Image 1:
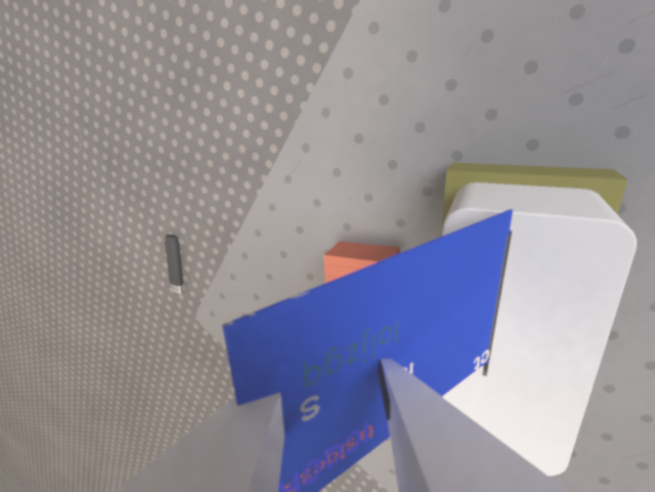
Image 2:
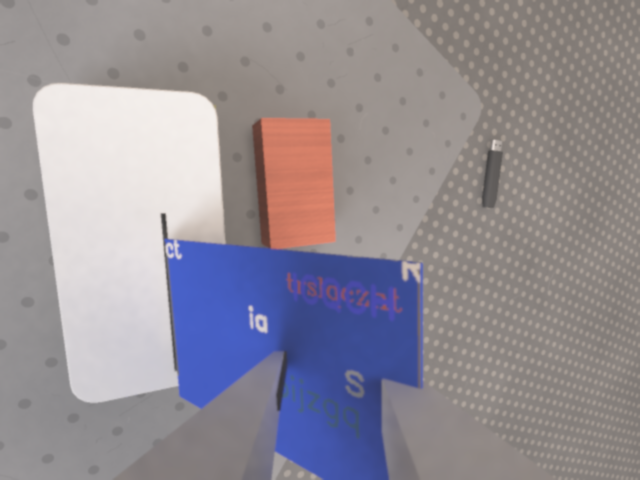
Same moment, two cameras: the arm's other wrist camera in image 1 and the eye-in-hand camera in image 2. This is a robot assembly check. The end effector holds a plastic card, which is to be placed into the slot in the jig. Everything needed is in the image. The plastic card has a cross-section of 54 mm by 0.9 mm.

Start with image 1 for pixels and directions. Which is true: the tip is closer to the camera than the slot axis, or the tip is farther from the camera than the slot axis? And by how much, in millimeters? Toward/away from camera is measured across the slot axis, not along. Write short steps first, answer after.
Image 1: tip at [498, 291], slot at [495, 309]
Image 2: tip at [173, 319], slot at [170, 294]
Let g be the gap along the axis, d the offset away from image 1's camera, and s the offset to the right in image 1
s ≈ 0.7 mm
In image 1 it looks -5.5 mm out along the axis: 0.5 g + 0.87 d = -5.5
In image 2 it looks 8.2 mm out along the axis: 0.26 g - 0.94 d + 0.2 s = 8.2
Solving: g = 2.6 mm, d = -7.8 mm
Answer: closer, 7.8 mm
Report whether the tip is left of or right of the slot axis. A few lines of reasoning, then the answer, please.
Tip at [498, 291], slot at [495, 309]
Gap along the axis ≈ 2.6 mm
Pushed straight in, it lands at [498, 288]
Its miss has a component of 2.4 px right
Scale that way ≈ 3.43 px/mm
Offset = 2.4 / 3.43 = 0.7 mm
Answer: right
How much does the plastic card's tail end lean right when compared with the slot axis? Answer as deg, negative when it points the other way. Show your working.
Tip at [498, 291]
50 mm back along its center line: [383, 361]
If it were straight, that would be at [496, 409]
The difference has a component of 118.8 px left
At about 4.78 px/mm, that's 118.8 / 4.78 = 24.9 mm
Its tail end leans asin(24.9 / 50) = 30° that way, so its tip points right
Answer: -30
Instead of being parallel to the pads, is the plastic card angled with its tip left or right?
right
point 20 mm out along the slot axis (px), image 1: [494, 345]
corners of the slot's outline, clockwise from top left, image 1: [505, 231], [512, 232], [487, 375], [482, 374]
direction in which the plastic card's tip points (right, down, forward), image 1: [0.80, -0.27, 0.54]
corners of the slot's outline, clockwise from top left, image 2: [160, 215], [166, 214], [179, 368], [174, 369]
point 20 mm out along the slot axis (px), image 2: [170, 313]
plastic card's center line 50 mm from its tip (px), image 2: [282, 357]
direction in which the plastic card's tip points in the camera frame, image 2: [-0.79, -0.05, 0.61]
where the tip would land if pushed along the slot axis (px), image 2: [173, 316]
